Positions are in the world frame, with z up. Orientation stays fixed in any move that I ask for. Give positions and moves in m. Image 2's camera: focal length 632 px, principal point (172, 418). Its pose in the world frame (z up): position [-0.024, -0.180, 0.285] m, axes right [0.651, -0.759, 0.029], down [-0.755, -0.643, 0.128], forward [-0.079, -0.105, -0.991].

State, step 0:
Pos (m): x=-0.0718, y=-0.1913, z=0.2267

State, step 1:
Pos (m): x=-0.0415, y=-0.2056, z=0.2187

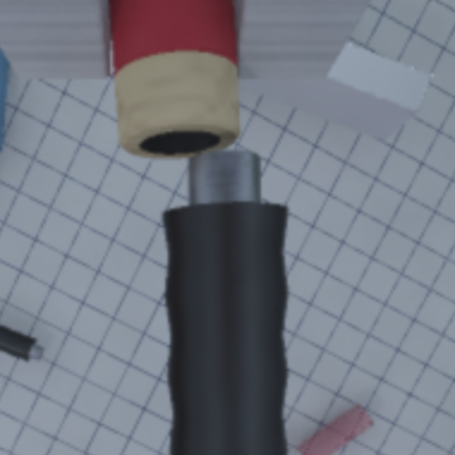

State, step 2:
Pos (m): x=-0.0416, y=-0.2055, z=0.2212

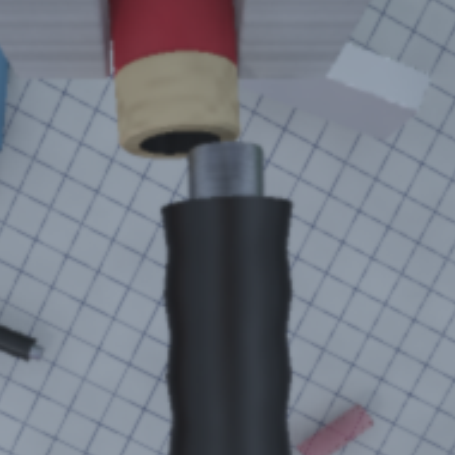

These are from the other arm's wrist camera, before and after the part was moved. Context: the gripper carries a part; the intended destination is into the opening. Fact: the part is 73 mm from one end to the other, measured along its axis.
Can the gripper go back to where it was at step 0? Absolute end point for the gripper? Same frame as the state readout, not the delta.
x=-0.0718, y=-0.1913, z=0.2267
